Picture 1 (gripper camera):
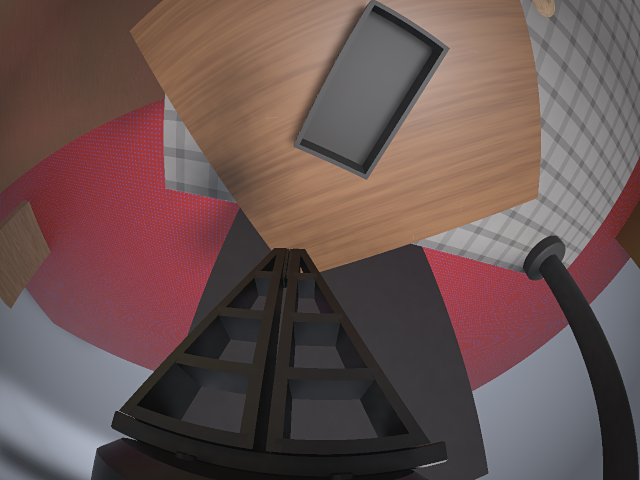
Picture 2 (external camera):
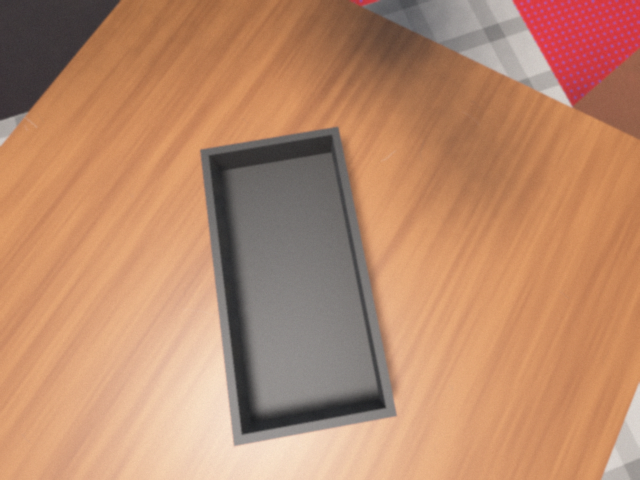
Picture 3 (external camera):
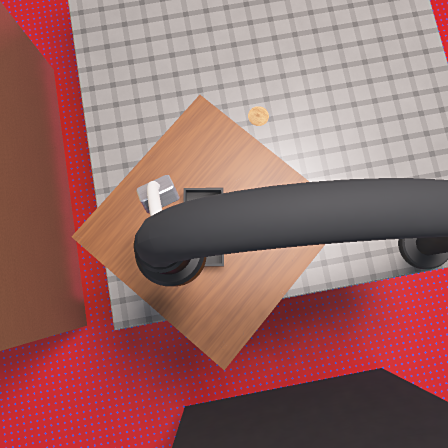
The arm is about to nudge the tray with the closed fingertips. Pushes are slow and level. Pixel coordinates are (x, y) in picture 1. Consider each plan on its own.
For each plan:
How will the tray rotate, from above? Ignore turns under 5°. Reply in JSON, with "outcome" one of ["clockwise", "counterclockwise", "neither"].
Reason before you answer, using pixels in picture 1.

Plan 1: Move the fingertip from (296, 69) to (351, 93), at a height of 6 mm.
Center of mass: (368, 90)
Looking along the push, its line passes 10 mm right of the center of mass.
Pushing on the right turns it counterclockwise.
Answer: {"outcome": "counterclockwise"}

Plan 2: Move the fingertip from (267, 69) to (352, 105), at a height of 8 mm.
Center of mass: (368, 90)
Looking along the push, its line passes 18 mm right of the center of mass.
Pushing on the right turns it counterclockwise.
Answer: {"outcome": "counterclockwise"}

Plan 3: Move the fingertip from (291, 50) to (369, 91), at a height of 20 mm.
Center of mass: (368, 90)
The line of the push goes through the center of mass.
That leaves almost no lever to turn it.
Answer: {"outcome": "neither"}

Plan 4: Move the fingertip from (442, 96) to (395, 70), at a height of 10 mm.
Center of mass: (368, 90)
Looking along the push, its line passes 27 mm right of the center of mass.
Pushing on the right turns it counterclockwise.
Answer: {"outcome": "counterclockwise"}

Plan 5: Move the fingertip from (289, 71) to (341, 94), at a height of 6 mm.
Center of mass: (368, 90)
Looking along the push, its line passes 14 mm right of the center of mass.
Pushing on the right turns it counterclockwise.
Answer: {"outcome": "counterclockwise"}

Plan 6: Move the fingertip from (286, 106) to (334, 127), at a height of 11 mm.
Center of mass: (368, 90)
Looking along the push, its line passes 43 mm right of the center of mass.
Pushing on the right turns it counterclockwise.
Answer: {"outcome": "counterclockwise"}
